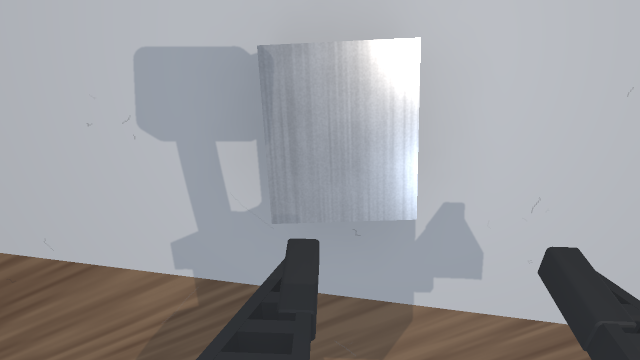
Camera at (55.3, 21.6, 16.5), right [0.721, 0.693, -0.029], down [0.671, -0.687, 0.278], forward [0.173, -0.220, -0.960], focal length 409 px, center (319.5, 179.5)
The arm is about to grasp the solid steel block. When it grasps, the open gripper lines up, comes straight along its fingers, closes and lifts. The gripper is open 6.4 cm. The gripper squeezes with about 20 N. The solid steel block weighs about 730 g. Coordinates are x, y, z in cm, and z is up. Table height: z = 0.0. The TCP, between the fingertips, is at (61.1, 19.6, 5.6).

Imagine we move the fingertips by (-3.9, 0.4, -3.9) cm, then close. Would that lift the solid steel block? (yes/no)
yes

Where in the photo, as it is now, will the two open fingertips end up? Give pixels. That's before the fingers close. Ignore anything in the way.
(254, 129) and (430, 134)

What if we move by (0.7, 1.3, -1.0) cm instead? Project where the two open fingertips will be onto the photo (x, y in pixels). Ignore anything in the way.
(366, 225) and (575, 231)
